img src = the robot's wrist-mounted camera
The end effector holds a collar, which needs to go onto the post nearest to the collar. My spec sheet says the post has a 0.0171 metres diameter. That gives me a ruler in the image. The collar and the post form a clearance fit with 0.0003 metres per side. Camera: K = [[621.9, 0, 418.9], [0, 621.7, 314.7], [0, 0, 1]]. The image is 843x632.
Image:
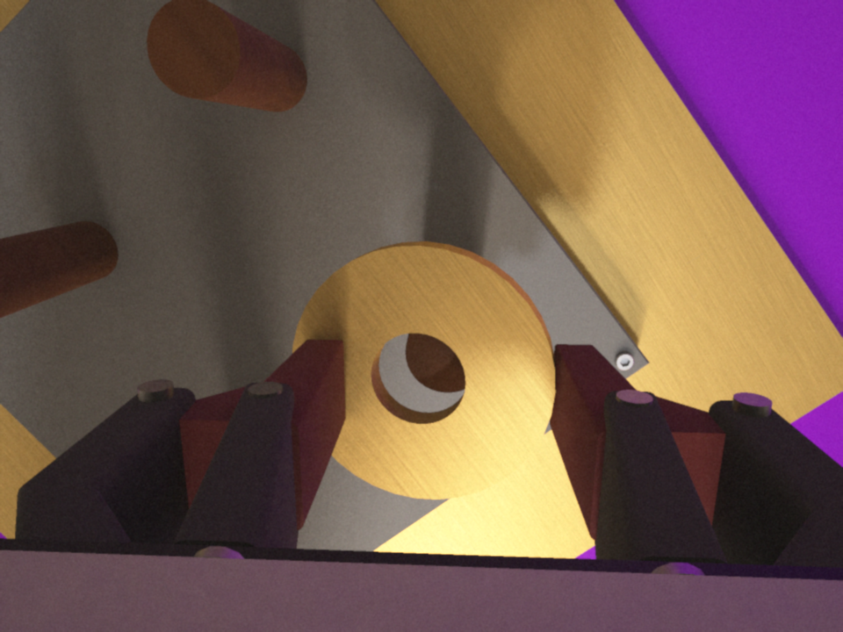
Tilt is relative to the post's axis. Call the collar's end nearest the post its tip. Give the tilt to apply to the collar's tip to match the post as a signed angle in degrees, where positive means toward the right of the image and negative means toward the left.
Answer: -10°
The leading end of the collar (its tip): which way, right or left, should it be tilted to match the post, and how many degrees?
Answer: Left, 10°
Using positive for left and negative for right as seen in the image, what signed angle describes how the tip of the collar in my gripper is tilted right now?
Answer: -10°
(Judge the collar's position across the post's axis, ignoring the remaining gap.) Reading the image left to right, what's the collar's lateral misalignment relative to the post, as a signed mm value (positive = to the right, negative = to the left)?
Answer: -4.4 mm
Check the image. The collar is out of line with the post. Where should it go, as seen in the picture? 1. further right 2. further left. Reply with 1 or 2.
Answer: 1
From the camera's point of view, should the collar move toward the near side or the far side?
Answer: Toward the near side.
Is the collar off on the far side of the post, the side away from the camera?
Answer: Yes
